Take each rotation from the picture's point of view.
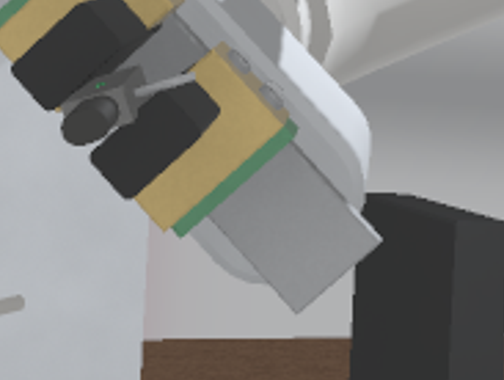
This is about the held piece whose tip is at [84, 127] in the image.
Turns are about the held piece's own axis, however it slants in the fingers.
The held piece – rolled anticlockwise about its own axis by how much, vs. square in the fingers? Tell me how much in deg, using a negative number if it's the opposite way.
-25

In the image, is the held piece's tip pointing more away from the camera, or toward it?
toward

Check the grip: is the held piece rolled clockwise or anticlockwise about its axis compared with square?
clockwise
